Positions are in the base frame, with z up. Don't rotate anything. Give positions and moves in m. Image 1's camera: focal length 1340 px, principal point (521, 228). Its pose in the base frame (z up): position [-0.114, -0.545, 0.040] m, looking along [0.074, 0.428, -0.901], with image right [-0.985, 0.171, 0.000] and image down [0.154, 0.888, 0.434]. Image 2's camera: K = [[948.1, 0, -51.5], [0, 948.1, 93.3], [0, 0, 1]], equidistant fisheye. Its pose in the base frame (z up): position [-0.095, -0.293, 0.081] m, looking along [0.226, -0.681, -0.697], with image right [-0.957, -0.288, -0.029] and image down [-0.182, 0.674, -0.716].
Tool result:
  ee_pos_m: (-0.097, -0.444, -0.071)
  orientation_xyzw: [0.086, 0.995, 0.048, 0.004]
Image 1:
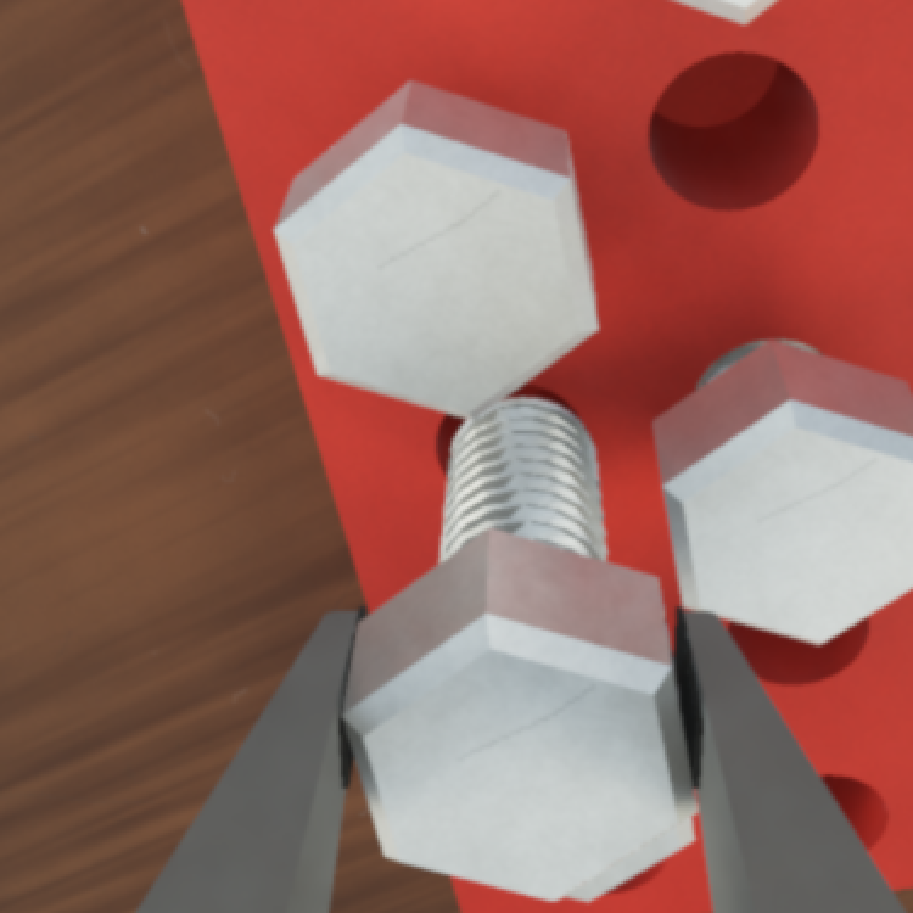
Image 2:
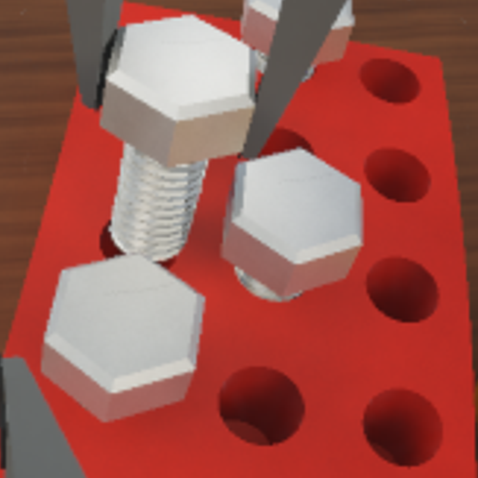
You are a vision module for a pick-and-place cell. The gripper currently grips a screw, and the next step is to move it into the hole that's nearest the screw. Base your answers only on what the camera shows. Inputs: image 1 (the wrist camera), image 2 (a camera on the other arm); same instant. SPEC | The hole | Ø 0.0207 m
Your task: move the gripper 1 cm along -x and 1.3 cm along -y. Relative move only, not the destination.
(-0.010, -0.013, 0.000)
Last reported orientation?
[0.086, 0.995, 0.048, 0.004]
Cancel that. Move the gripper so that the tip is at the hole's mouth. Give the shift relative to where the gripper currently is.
(0.002, 0.001, -0.004)
